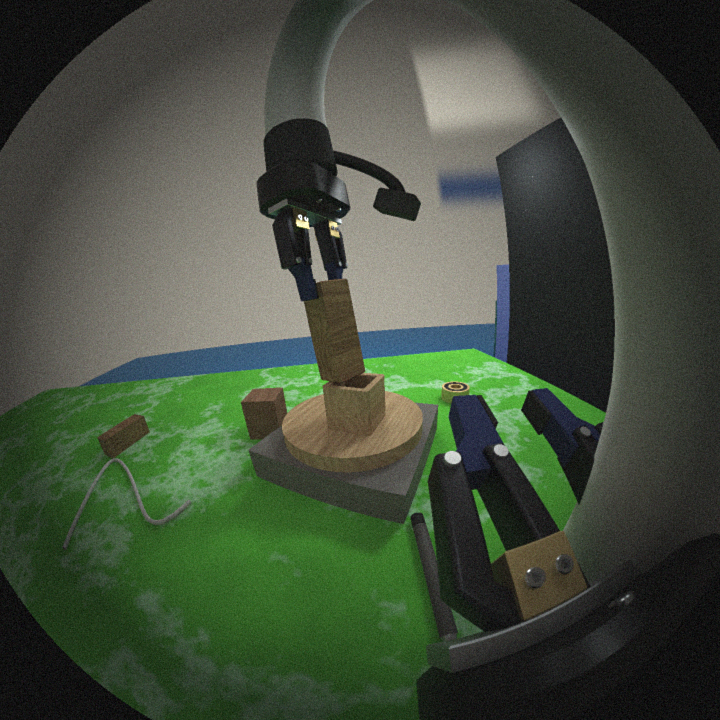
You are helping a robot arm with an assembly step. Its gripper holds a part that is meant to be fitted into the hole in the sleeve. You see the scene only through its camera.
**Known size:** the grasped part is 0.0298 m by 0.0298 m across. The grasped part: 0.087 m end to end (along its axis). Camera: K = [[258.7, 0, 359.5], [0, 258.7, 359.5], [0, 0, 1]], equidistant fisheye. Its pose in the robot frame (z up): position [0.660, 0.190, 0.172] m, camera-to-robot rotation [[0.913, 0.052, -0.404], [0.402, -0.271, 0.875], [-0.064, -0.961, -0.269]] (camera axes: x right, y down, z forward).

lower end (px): (343, 376)
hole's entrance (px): (354, 380)
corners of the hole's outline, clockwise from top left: (331, 384), (346, 373), (376, 376), (363, 388)
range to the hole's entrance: 23.5 cm
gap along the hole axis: 3 mm
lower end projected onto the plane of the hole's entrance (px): (343, 379)
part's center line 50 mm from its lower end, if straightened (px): (338, 322)
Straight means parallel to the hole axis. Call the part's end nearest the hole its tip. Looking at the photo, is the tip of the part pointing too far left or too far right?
It's pointing too far right.
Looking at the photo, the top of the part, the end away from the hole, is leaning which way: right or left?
left
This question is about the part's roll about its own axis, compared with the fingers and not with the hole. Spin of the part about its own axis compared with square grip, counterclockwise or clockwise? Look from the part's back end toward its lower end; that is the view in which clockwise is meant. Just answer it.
clockwise
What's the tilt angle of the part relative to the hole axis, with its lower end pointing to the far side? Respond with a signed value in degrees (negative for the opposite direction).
-4
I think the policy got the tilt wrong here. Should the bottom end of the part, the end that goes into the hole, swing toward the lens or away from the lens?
away
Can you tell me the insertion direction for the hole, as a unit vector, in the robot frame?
[0.00, 0.00, -1.00]
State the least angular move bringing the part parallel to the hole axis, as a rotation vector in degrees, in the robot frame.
[0, 8, 0]
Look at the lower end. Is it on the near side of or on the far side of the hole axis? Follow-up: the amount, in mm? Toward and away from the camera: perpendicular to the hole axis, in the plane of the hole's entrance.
Unclear from this view: probably between 4 mm to the near side and 7 mm to the far side. I'd look again from closer, or from another side.
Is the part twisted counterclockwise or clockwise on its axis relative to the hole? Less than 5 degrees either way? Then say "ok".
clockwise
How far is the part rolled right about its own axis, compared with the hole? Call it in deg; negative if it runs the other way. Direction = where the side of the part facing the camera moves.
-21
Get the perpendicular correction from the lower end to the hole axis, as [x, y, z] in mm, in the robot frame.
[11.2, -0.1, 0.0]
